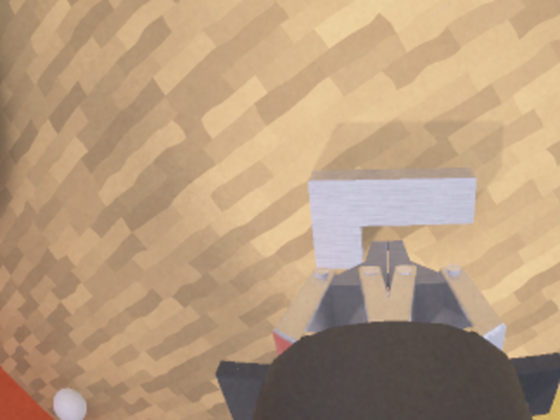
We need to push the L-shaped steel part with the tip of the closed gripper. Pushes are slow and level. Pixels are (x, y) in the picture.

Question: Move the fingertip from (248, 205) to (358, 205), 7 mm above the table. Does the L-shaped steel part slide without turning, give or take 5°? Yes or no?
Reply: Yes
